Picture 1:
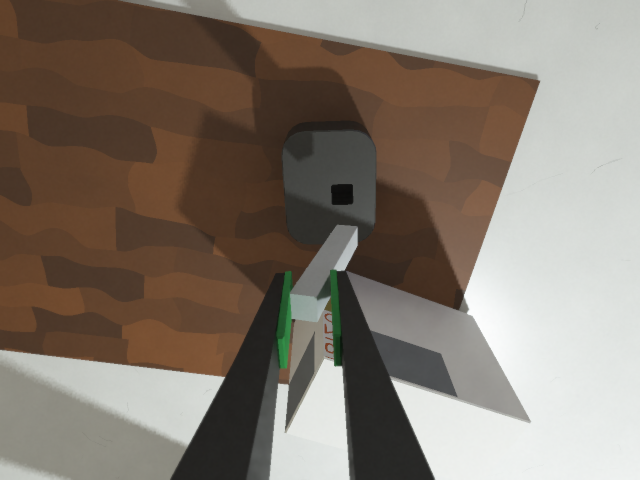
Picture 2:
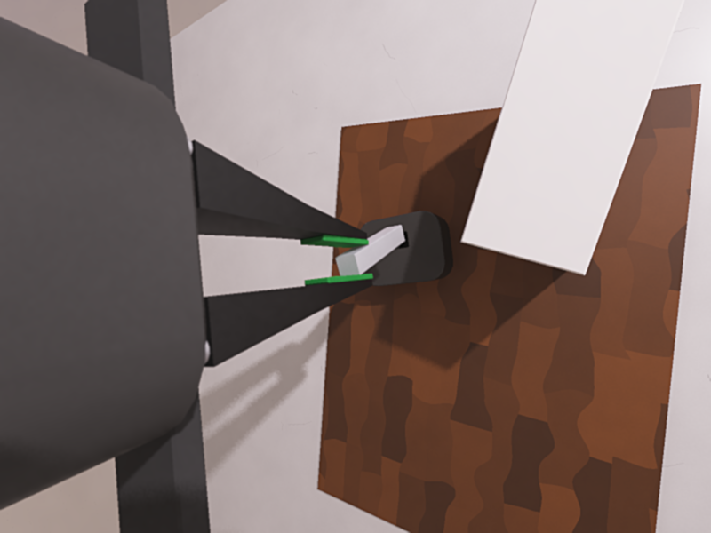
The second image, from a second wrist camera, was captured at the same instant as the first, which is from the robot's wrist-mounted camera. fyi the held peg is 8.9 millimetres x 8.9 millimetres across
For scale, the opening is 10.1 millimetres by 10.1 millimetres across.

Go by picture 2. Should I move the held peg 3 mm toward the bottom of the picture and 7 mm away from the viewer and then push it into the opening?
No. Tilt the held peg's tail end 16° toward the top of the picture and 4° away from the viewer, pivoting on its tip. Then make that move, and guide it straight in.

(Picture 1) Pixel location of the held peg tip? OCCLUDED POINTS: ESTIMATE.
(347, 235)

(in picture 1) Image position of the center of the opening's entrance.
(342, 194)

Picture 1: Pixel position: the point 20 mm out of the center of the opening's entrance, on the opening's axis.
(344, 210)

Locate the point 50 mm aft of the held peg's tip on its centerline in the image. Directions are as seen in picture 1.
(309, 297)

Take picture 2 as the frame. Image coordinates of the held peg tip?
(395, 234)

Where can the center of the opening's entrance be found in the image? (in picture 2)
(400, 240)

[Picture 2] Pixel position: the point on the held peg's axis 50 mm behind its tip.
(354, 261)

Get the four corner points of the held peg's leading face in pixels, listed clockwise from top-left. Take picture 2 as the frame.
(386, 227), (401, 224), (405, 241), (389, 243)

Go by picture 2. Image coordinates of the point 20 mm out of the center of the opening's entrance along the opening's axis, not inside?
(387, 238)

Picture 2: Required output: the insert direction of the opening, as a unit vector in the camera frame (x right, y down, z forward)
[0.47, 0.00, 0.88]

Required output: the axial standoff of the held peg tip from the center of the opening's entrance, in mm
28 mm

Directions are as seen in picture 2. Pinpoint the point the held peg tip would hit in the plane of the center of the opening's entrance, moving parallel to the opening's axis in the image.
(412, 237)

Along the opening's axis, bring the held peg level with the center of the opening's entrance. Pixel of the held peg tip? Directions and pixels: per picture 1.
(343, 210)

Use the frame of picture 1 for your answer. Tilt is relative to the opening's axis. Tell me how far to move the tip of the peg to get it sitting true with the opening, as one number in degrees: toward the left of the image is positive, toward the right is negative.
17°

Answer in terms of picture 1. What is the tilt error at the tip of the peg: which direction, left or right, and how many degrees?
Right, 17°
